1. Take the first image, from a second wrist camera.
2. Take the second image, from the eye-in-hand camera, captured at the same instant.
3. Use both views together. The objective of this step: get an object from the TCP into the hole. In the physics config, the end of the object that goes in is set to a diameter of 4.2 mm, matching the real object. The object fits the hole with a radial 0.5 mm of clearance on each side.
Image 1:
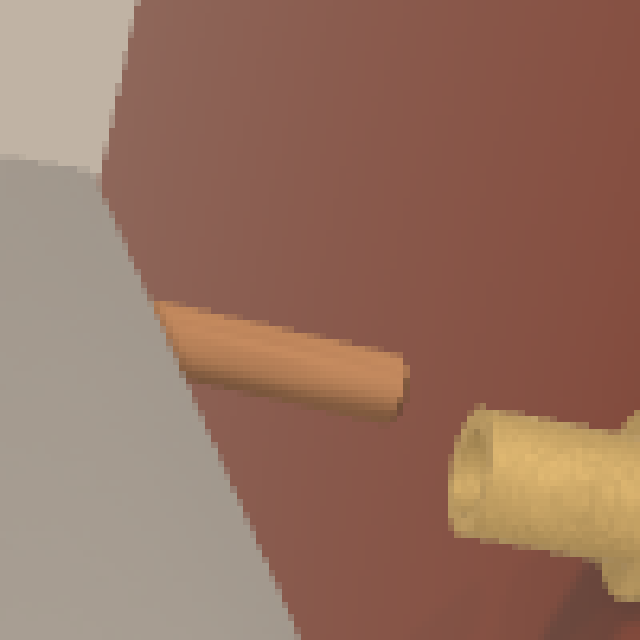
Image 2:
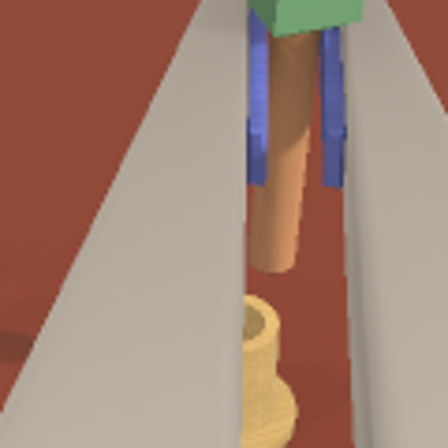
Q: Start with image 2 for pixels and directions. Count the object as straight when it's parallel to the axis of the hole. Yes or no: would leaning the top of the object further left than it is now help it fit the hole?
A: yes
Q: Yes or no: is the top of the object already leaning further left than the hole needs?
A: no
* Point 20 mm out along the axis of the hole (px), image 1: (141, 410)
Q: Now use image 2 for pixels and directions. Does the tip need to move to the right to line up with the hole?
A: No
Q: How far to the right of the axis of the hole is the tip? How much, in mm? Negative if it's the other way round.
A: +3
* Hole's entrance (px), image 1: (470, 471)
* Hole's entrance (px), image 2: (236, 322)
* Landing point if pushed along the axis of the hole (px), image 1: (478, 406)
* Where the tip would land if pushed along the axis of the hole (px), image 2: (268, 303)
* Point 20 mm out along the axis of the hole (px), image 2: (243, 140)
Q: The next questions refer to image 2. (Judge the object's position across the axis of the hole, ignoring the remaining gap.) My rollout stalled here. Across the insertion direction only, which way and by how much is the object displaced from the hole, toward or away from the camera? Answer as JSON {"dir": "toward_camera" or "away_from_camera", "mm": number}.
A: {"dir": "away_from_camera", "mm": 3}
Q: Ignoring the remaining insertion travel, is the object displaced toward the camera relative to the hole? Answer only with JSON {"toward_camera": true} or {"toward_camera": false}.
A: {"toward_camera": false}
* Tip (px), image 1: (398, 391)
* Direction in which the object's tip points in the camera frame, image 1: [0.97, 0.22, 0.09]
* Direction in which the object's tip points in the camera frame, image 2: [-0.06, 0.86, 0.51]
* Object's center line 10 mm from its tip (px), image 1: (237, 354)
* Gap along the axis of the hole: 5 mm
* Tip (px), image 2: (270, 261)
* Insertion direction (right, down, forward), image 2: [-0.02, 0.86, 0.51]
